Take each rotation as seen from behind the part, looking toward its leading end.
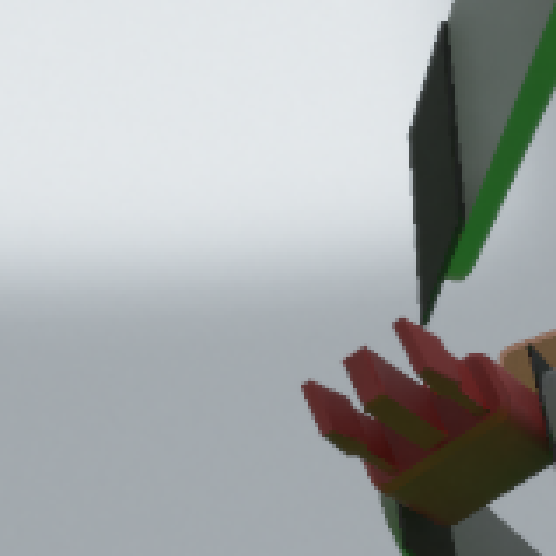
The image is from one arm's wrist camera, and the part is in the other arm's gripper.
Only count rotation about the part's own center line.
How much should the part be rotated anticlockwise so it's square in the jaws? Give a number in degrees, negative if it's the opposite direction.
+10
